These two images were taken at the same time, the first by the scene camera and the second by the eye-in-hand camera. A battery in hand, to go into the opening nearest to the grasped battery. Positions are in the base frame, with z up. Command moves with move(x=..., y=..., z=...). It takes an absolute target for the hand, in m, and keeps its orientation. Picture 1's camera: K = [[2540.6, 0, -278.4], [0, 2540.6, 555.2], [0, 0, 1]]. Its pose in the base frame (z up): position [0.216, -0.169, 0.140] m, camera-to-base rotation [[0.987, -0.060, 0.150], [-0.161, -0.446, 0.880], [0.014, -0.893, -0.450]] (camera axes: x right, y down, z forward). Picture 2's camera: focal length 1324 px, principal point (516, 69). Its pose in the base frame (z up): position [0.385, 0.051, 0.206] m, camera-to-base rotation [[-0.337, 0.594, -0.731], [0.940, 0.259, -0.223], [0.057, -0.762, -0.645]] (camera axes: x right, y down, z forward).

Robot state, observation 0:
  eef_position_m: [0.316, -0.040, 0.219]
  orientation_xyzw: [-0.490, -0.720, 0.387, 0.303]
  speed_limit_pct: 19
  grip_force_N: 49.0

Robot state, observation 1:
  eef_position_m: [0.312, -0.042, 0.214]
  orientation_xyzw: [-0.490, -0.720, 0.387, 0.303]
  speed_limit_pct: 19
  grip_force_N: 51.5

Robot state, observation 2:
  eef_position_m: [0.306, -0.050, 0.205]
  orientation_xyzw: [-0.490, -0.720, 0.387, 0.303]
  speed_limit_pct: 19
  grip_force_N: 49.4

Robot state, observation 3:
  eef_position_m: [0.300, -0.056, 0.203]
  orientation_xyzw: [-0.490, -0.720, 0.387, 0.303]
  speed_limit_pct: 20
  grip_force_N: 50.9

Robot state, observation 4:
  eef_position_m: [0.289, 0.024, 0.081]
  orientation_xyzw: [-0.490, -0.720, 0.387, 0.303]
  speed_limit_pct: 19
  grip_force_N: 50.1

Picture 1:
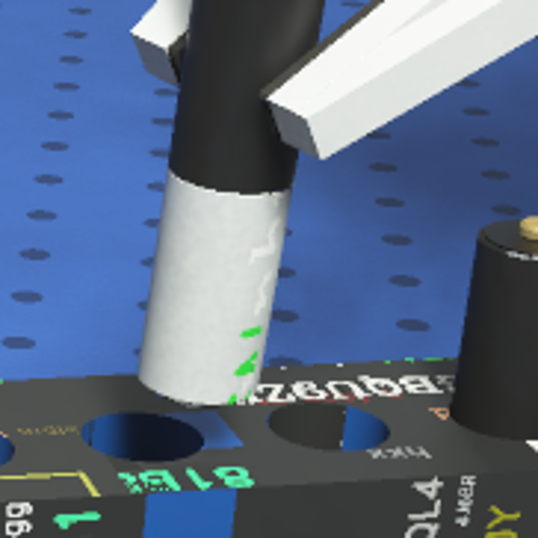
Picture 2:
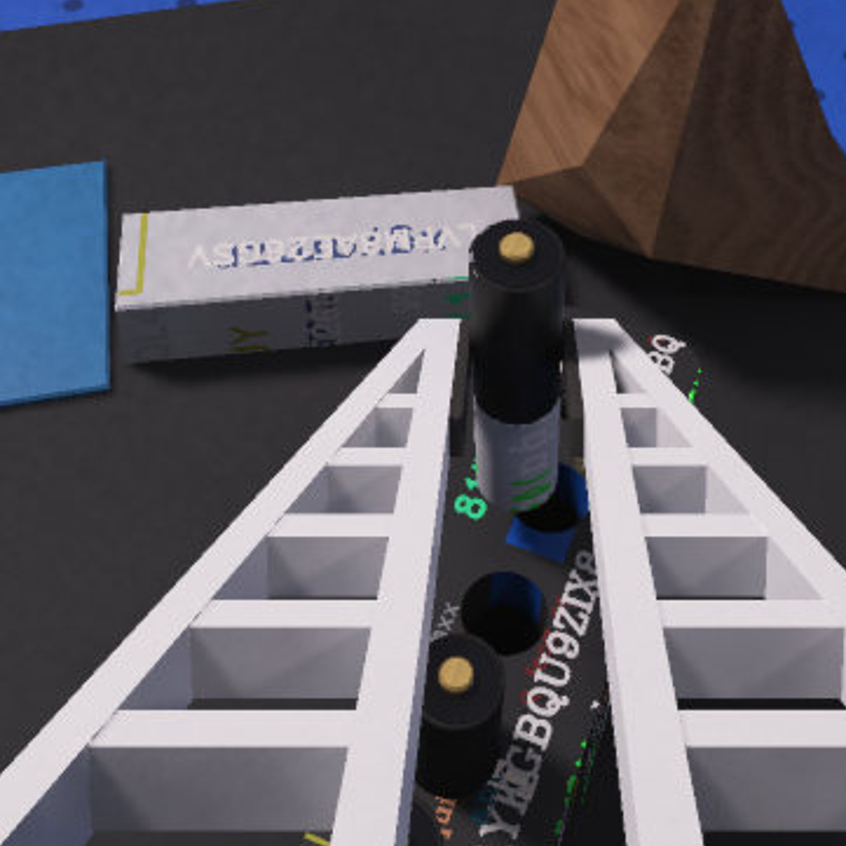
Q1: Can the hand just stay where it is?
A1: move(x=0.289, y=0.024, z=0.081)

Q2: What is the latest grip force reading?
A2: 50.1 N

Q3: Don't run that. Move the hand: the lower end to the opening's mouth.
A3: move(x=0.286, y=0.028, z=0.074)
